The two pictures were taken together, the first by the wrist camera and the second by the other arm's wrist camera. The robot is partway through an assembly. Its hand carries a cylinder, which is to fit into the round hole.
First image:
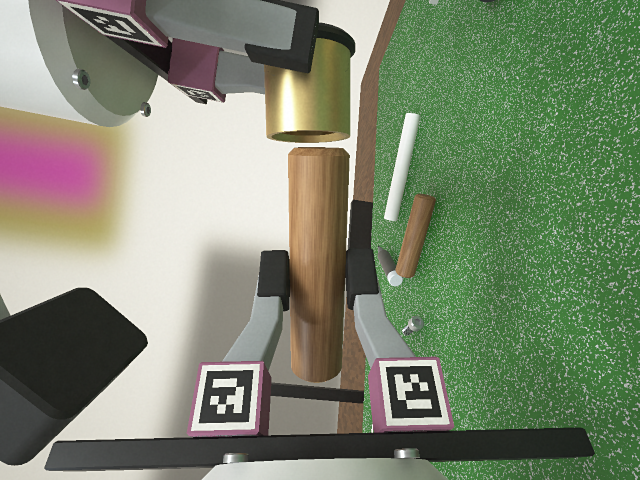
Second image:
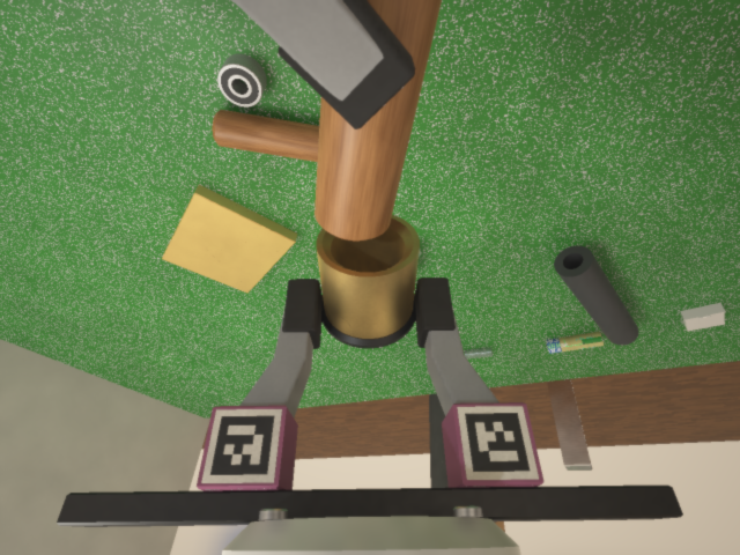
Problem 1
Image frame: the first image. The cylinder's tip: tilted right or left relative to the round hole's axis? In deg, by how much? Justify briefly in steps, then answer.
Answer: Tip at (318,147)
50 mm back along its center line: (317,293)
If it were straight, that would be at (320,302)
The difference has a component of 2.8 px left
At about 2.91 px/mm, that's 2.8 / 2.91 = 1.0 mm
Its tail end leans asin(1.0 / 50) = 1° that way, so its tip points right
Answer: Right, 1°
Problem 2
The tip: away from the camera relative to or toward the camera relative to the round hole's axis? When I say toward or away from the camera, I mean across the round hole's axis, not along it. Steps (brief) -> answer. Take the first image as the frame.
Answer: The first image: tip at (318,147), round hole at (308,137)
The second image: tip at (352,221), round hole at (367,240)
Let g be the gap along the axis, d the offset away from the first image's camera, and s the offset to the right in the first image
s ≈ 3.3 mm
In the first image it looks 3.2 mm out along the axis: 0.99 g + 0.15 d = 3.2
In the second image it looks -4.1 mm across the axis (right is positive): 1.0 d + 0.01 s = -4.1
Solving: g = 3.9 mm, d = -4.1 mm
Answer: Toward
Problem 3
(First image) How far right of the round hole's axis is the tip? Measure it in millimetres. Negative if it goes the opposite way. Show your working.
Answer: Tip at (318,147), round hole at (308,137)
Gap along the axis ≈ 3.8 mm
Pushed straight in, it lands at (318,135)
Its miss has a component of 10.4 px right
Scale that way ≈ 3.17 px/mm
Offset = 10.4 / 3.17 = 3.3 mm
Answer: 3.3
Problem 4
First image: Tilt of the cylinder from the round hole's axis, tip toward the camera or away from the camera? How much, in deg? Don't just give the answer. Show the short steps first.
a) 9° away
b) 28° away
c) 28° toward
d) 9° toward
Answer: If it were straight, the cylinder would be seen about 83° from end-on
It's seen about 92° from end-on
Its tail end leans 92 - 83 = 9° away from the camera, so its tip points toward the camera
Answer: d
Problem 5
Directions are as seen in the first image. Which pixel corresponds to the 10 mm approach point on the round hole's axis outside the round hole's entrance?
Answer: (308,169)
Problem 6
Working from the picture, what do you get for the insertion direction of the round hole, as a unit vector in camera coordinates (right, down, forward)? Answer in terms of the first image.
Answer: [-0.01, -0.99, -0.15]
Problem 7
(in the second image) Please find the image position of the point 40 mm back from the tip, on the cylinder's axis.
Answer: (376,51)
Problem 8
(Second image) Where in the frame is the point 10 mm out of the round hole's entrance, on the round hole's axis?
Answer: (367,208)
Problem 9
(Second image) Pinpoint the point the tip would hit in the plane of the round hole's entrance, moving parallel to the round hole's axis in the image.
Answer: (352,232)
